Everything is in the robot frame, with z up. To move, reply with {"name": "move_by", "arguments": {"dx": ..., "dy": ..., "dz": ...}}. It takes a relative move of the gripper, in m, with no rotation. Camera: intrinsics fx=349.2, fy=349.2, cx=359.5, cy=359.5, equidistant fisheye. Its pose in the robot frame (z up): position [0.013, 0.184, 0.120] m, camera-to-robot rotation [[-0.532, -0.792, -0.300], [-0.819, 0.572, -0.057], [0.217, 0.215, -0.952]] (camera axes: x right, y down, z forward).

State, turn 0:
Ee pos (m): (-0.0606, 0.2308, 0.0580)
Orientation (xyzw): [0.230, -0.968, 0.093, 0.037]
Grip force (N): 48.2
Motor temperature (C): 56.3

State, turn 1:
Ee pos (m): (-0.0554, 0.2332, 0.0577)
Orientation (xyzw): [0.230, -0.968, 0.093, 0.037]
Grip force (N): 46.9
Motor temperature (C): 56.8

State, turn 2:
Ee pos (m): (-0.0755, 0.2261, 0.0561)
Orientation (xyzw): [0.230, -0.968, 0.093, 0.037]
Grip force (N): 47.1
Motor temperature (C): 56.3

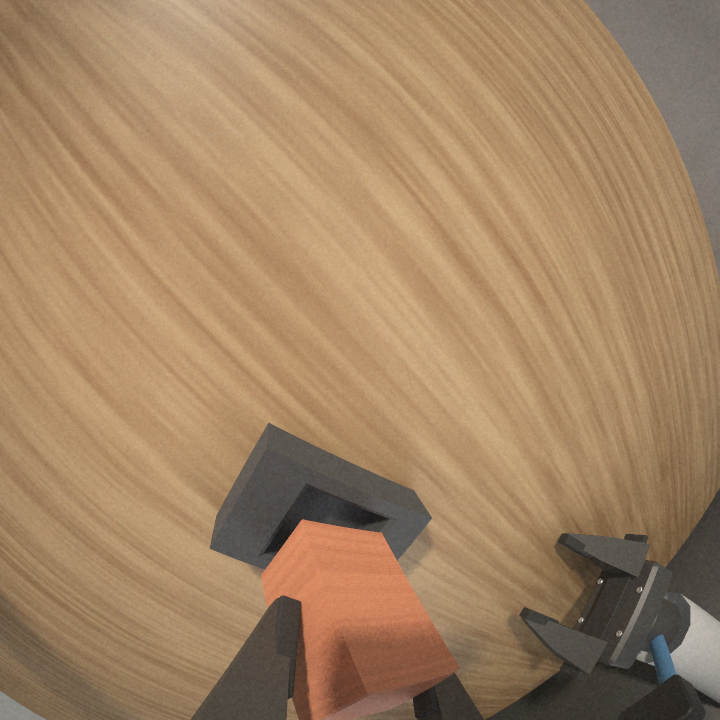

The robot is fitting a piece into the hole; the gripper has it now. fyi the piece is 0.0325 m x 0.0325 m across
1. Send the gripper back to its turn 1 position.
{"name": "move_by", "arguments": {"dx": 0.0201, "dy": 0.0071, "dz": 0.0016}}

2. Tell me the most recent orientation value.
[0.230, -0.968, 0.093, 0.037]

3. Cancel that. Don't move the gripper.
{"name": "move_by", "arguments": {"dx": 0.0000, "dy": 0.0000, "dz": 0.0000}}
